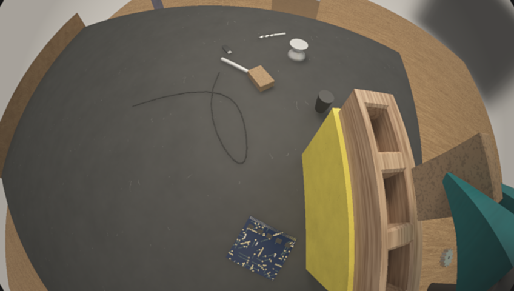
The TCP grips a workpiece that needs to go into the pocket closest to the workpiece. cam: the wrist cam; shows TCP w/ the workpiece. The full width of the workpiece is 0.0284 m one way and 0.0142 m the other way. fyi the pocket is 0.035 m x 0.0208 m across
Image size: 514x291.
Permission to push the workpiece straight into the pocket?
Yes. It's lined up and straight, so push it straight in.
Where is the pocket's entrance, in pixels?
(399, 198)
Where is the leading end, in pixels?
(421, 193)
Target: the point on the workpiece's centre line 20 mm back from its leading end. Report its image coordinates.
(449, 184)
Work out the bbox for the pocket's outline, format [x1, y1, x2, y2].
[384, 170, 411, 228]
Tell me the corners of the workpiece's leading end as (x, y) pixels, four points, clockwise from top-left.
(411, 170), (423, 168), (430, 214), (417, 219)
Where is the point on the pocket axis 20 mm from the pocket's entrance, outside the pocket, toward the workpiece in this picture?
(421, 192)
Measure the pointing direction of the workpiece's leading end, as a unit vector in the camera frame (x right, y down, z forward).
[0.00, 0.38, 0.93]
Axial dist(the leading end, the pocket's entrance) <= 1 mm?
no
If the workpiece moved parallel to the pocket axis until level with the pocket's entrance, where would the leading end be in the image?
(399, 198)
